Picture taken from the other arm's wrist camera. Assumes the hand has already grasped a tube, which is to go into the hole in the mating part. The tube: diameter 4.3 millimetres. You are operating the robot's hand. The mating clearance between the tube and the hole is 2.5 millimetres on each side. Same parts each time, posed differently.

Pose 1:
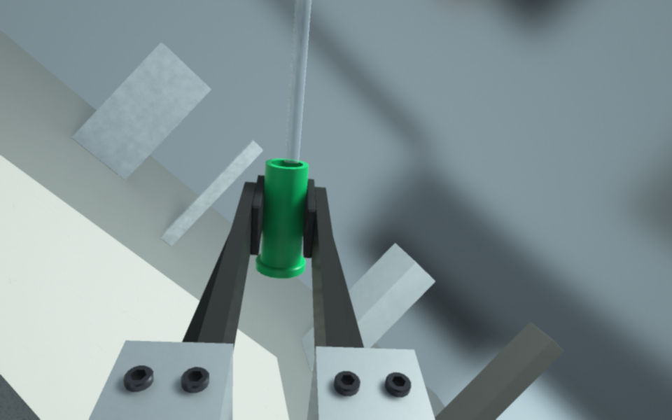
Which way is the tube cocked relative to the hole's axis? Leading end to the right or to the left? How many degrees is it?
0.2 degrees left
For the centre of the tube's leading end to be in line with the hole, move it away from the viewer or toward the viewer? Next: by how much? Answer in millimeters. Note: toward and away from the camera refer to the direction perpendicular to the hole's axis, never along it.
1.3 mm toward
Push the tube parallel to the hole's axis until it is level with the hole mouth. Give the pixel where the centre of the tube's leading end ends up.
x=291, y=162
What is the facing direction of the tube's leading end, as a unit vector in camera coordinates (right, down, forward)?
[-0.10, 0.96, 0.26]
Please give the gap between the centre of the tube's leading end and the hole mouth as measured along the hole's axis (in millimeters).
0.3

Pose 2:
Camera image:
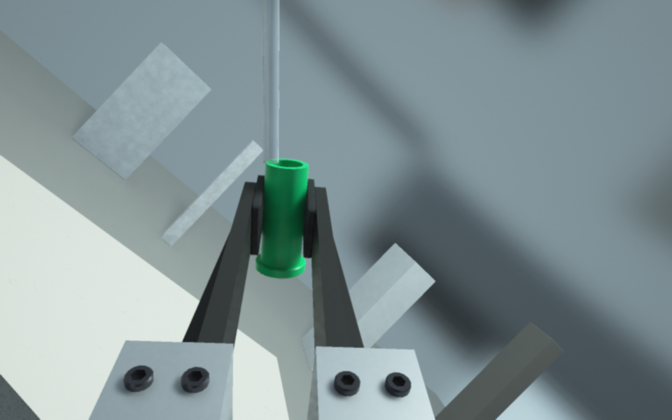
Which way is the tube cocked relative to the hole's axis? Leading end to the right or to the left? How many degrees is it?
3.1 degrees right
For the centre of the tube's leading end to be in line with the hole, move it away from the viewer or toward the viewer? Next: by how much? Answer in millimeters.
8.0 mm away
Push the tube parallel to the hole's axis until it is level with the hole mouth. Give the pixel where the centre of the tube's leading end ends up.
x=270, y=168
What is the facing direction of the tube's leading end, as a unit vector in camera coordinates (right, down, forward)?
[-0.04, 0.95, 0.29]
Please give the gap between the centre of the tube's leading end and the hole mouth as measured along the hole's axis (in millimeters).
1.9

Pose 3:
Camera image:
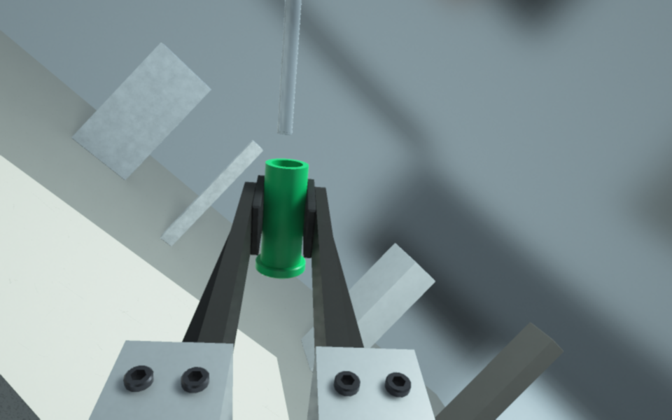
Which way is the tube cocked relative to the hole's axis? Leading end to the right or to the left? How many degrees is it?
0.1 degrees left
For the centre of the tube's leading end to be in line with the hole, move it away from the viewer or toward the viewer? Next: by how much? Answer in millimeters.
0.6 mm away
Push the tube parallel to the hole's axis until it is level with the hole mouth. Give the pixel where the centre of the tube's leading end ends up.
x=282, y=163
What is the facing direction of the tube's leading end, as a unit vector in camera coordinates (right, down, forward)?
[-0.10, 0.94, 0.32]
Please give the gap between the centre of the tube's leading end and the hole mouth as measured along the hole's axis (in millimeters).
8.9

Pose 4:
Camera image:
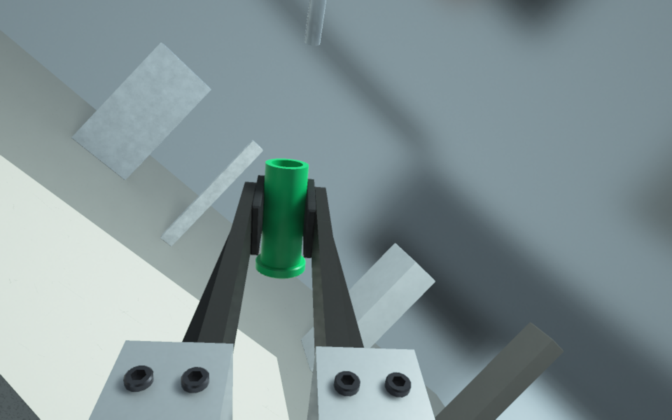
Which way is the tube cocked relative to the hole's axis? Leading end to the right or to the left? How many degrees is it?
2.9 degrees left
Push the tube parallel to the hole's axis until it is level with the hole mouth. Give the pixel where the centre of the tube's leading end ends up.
x=302, y=164
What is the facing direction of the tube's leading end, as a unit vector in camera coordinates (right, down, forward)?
[-0.17, 0.76, 0.63]
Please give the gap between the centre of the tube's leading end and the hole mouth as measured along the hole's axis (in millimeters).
34.1

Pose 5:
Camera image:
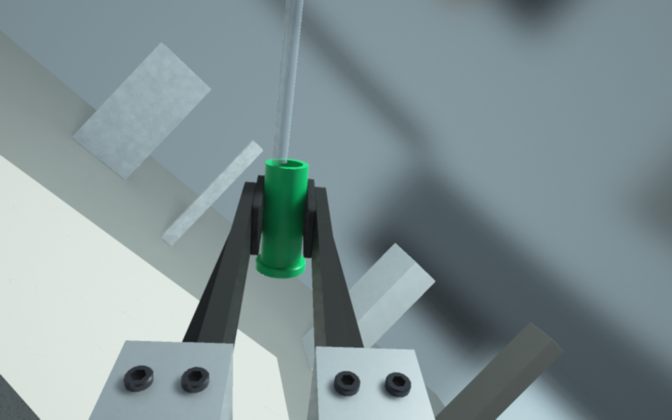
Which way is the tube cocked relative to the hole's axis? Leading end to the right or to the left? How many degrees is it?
2.0 degrees left
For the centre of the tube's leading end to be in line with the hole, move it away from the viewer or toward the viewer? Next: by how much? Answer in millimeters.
4.8 mm away
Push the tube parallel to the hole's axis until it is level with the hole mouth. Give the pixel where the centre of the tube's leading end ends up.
x=278, y=166
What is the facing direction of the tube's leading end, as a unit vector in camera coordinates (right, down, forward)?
[-0.13, 0.96, 0.26]
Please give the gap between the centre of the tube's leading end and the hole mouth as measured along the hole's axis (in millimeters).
1.4

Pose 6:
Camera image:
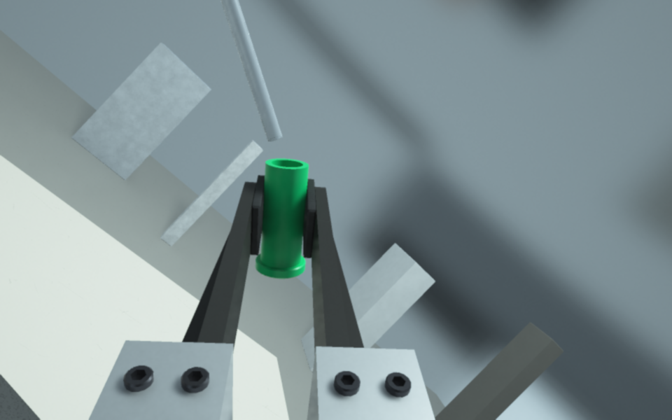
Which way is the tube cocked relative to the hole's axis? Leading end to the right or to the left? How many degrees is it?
21.3 degrees right
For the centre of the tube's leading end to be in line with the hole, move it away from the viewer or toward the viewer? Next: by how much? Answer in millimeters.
1.8 mm away
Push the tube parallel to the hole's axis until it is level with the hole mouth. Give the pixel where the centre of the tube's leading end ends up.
x=273, y=163
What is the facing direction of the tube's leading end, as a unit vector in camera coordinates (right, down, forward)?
[0.26, 0.89, 0.37]
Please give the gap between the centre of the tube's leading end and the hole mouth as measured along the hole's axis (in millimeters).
7.3
